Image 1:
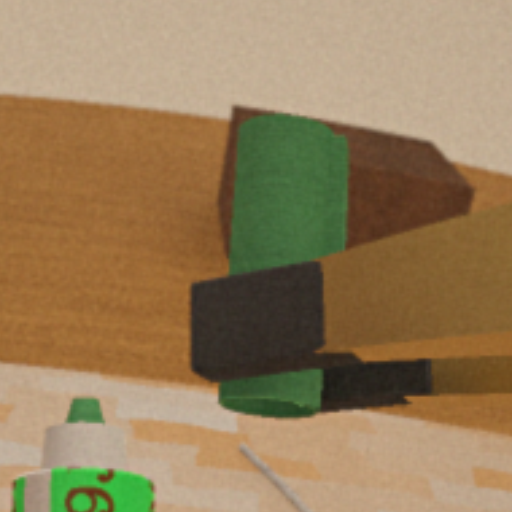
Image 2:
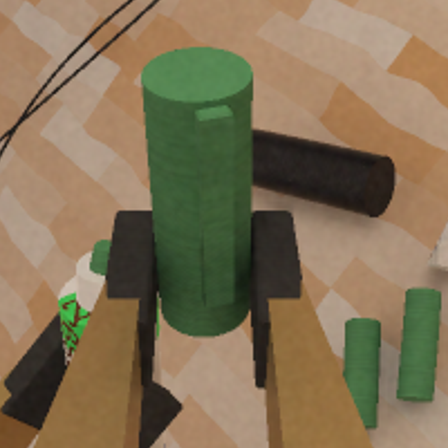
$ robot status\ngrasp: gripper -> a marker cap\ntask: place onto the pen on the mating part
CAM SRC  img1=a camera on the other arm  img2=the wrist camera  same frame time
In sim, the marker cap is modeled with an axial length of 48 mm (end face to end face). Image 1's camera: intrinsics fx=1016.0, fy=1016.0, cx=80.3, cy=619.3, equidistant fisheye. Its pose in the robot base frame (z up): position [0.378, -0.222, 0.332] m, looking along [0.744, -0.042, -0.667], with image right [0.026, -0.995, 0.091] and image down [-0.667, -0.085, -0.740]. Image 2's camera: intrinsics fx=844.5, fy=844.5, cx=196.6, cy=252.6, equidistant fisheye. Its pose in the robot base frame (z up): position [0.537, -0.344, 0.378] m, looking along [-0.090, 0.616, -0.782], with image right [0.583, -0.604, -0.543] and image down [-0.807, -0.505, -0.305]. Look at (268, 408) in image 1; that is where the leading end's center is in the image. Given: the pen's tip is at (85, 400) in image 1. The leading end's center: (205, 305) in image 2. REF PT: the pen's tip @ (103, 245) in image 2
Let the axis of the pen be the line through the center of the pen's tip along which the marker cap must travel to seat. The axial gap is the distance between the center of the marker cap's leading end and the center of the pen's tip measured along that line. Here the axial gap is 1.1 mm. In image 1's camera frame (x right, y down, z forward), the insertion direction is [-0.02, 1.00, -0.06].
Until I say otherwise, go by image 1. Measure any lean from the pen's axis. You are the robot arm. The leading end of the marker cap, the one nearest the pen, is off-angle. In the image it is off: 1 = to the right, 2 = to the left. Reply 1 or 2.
2
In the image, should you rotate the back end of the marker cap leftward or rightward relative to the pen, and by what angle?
Leftward, 5°
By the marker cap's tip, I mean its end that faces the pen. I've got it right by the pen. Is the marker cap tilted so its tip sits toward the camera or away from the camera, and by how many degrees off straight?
Tip away from the camera, 5°
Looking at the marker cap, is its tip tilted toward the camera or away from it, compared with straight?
away
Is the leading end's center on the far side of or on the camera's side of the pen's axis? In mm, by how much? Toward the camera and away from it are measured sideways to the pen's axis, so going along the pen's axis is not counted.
far side, 8 mm
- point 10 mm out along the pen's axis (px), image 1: (87, 338)
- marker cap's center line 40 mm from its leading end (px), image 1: (284, 177)
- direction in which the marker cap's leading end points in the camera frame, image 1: [-0.10, 0.99, 0.03]
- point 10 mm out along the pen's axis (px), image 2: (100, 203)
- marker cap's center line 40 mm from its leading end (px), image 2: (198, 118)
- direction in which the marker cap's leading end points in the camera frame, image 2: [0.03, 0.75, 0.67]
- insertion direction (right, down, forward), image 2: [0.00, 0.82, 0.58]
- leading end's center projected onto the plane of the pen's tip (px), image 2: (205, 310)
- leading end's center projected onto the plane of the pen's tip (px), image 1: (268, 415)
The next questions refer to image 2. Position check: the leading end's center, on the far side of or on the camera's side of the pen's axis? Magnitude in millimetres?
camera's side, 22 mm
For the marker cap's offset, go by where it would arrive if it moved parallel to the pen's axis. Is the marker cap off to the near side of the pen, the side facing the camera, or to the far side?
near
